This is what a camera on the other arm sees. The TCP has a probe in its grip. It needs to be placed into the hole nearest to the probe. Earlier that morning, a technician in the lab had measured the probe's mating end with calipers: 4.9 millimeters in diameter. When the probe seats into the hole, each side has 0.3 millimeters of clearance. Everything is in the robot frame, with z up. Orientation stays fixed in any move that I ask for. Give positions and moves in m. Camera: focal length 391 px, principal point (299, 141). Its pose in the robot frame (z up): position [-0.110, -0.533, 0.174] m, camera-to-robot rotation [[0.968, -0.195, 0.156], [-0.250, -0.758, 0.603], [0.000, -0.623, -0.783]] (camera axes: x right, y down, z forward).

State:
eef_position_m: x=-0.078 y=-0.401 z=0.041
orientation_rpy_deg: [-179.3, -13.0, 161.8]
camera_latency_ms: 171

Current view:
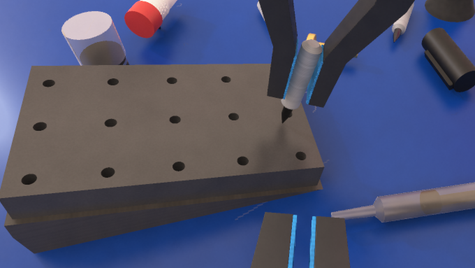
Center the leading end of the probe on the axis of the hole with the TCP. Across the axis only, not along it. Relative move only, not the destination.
x=0.004 y=0.006 z=-0.001
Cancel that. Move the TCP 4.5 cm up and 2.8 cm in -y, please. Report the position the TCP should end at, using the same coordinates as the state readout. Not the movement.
x=-0.078 y=-0.429 z=0.086
